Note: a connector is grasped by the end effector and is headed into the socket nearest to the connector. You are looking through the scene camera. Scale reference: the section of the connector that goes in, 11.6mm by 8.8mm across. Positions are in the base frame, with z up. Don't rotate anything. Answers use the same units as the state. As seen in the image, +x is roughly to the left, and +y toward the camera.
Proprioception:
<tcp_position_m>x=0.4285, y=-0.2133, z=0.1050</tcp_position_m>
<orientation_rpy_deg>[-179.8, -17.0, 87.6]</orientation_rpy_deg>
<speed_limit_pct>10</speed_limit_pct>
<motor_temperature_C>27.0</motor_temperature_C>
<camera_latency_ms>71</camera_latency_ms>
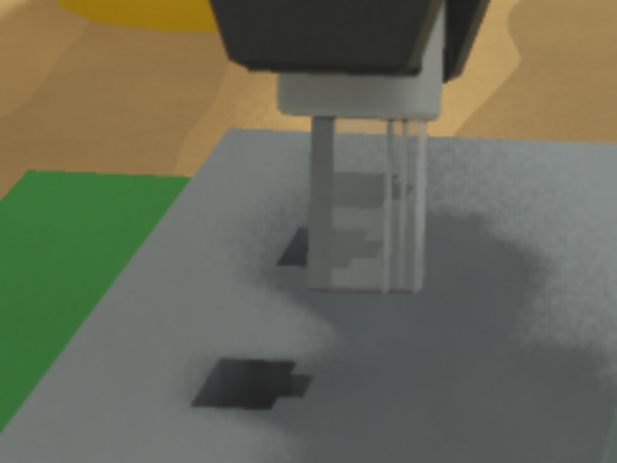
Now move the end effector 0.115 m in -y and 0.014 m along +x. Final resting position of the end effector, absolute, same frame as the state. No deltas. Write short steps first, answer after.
Now at x=0.4285, y=-0.2133, z=0.1050
Move by x=0.0140, y=-0.1150, z=0.0000
x: 0.4285 + 0.0140 = 0.4425
y: -0.2133 - 0.1150 = -0.3283
z: 0.1050 + 0.0000 = 0.1050
Answer: x=0.4425, y=-0.3283, z=0.1050
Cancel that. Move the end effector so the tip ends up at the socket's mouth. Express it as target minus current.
x=0.0102, y=-0.0006, z=-0.0094
